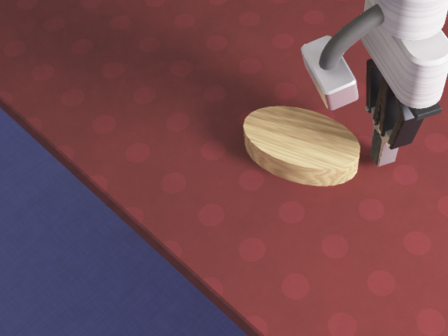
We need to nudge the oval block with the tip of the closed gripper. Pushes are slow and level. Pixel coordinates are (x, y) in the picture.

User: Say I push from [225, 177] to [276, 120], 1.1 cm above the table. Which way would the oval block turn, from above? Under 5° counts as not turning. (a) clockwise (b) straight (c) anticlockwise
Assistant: a
